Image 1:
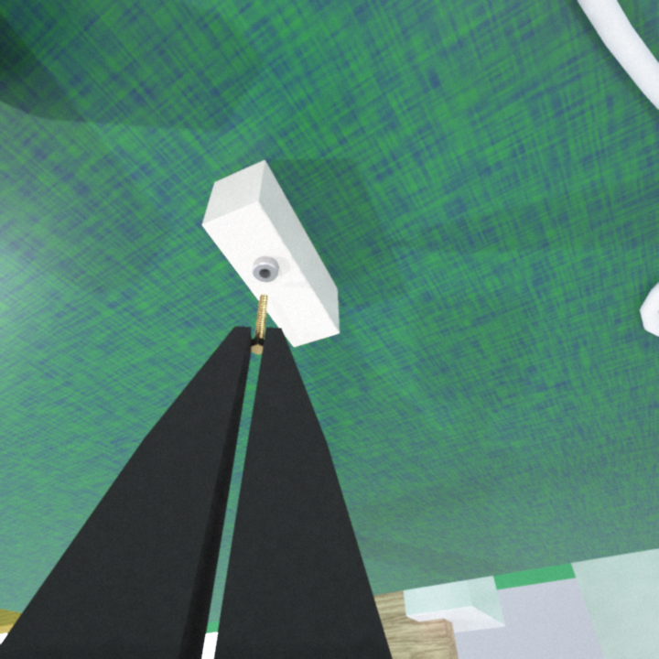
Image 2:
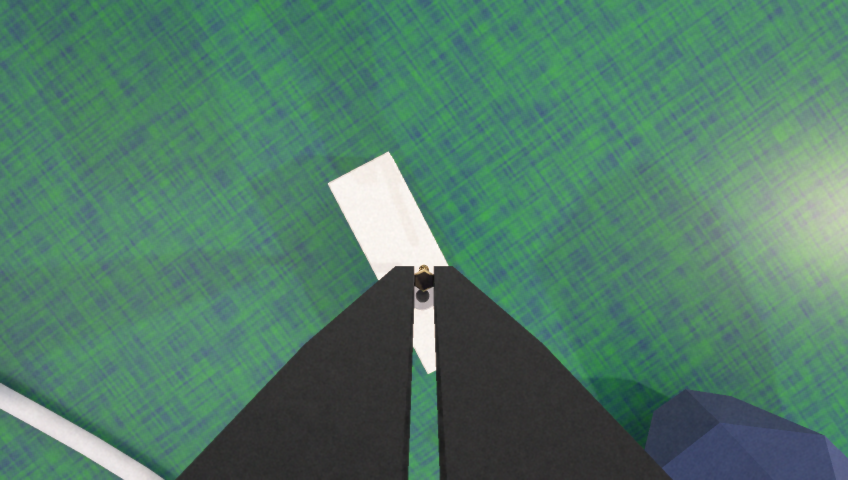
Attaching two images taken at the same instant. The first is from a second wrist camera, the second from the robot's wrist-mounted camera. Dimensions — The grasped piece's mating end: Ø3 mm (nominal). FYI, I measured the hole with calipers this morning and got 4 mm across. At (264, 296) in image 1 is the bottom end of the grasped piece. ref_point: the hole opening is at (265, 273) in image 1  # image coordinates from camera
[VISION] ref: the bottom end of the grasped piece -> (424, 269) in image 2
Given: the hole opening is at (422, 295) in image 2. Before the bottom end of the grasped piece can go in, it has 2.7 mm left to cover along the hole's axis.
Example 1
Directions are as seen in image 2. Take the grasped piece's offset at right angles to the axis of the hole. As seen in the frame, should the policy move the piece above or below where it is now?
Below
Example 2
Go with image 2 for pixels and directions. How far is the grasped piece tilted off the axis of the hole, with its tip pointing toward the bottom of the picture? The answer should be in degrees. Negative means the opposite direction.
0.0
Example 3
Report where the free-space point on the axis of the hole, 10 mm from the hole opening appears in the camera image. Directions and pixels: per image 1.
(262, 293)
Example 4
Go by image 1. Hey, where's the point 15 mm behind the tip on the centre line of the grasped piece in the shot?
(260, 328)
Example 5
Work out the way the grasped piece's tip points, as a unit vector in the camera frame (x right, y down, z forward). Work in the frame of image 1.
[-0.01, -0.73, 0.68]
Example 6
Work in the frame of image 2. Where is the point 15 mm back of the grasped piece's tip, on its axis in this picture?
(424, 276)
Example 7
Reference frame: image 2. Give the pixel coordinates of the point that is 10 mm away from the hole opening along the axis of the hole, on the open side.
(422, 301)
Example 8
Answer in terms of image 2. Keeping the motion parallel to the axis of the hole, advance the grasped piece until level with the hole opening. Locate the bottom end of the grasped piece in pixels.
(424, 268)
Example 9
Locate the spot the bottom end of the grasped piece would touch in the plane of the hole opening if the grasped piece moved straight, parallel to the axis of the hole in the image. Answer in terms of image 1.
(264, 291)
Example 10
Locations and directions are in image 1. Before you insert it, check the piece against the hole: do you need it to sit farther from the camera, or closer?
Closer
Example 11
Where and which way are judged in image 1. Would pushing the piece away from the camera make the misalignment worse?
Yes
